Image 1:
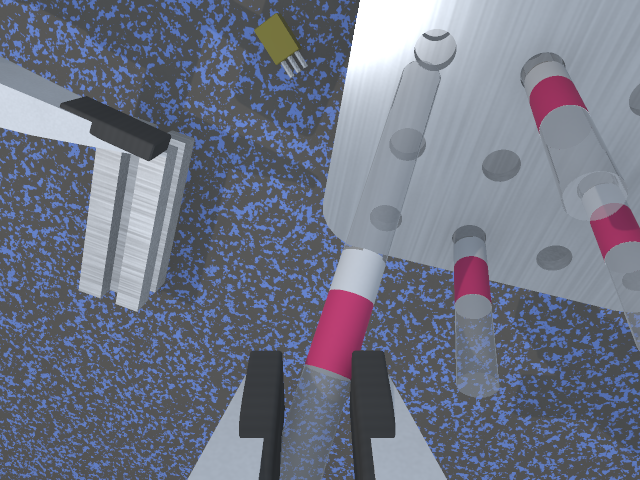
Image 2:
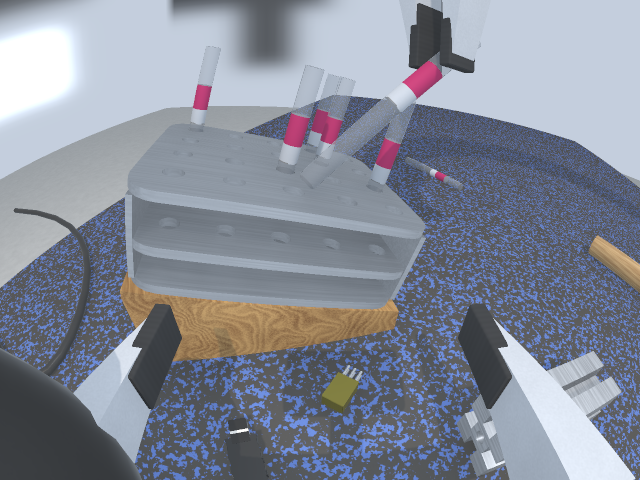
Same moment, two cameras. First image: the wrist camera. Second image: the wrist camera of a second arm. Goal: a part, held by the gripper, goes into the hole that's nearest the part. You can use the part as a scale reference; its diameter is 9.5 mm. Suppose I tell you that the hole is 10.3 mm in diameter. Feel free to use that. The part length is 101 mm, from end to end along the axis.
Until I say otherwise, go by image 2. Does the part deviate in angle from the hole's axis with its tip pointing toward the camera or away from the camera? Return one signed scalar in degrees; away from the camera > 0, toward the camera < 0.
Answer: -4

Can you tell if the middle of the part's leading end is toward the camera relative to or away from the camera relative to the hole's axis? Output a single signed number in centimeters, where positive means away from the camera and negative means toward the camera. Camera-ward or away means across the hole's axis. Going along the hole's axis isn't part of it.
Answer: -0.1

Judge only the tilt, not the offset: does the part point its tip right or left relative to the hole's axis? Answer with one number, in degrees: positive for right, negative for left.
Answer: -30

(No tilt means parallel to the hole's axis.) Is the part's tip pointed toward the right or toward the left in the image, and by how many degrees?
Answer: Toward the left, 30°
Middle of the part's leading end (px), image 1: (422,73)
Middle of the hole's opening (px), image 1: (435,50)
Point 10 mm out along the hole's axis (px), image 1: (434,64)
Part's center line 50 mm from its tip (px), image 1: (364,255)
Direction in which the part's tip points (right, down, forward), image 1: [0.32, -0.89, 0.34]
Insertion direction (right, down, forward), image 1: [0.20, -0.61, 0.76]
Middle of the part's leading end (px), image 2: (306,181)
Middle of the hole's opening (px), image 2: (293,190)
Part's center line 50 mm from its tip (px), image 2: (391,105)
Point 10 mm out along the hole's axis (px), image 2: (299,170)
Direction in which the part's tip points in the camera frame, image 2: [-0.73, 0.62, 0.30]
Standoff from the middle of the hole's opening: 0.6 cm
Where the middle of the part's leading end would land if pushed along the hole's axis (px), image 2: (303,194)
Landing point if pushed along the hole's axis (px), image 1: (423,64)

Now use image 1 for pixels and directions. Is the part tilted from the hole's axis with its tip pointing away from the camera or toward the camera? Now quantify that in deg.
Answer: Toward, 28°
